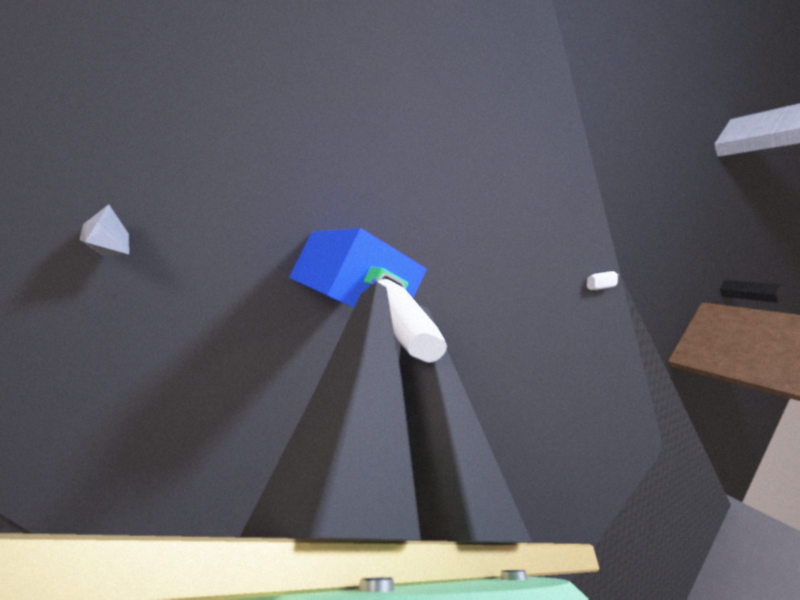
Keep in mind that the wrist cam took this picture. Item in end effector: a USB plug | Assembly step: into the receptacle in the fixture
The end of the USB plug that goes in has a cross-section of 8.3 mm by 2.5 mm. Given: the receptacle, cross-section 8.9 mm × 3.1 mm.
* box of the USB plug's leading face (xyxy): [371, 277, 391, 291]
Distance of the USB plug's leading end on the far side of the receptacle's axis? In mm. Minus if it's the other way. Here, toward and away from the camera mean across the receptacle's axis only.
-5
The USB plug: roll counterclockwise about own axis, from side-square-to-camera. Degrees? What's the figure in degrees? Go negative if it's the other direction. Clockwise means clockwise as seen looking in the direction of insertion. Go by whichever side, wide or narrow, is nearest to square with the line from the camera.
+22
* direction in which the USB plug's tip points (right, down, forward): [-0.36, -0.45, 0.82]
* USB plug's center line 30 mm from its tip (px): [416, 332]
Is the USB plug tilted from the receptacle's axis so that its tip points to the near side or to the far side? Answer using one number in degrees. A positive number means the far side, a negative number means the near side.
+1
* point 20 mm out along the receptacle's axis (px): [423, 291]
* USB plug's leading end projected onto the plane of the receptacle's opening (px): [379, 284]
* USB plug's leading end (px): [381, 284]
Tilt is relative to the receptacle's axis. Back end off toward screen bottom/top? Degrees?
Toward screen bottom, 19°
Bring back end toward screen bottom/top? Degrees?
Toward screen top, 19°
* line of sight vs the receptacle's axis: 28°
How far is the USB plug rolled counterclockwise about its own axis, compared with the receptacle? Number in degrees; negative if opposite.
0
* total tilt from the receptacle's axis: 19°
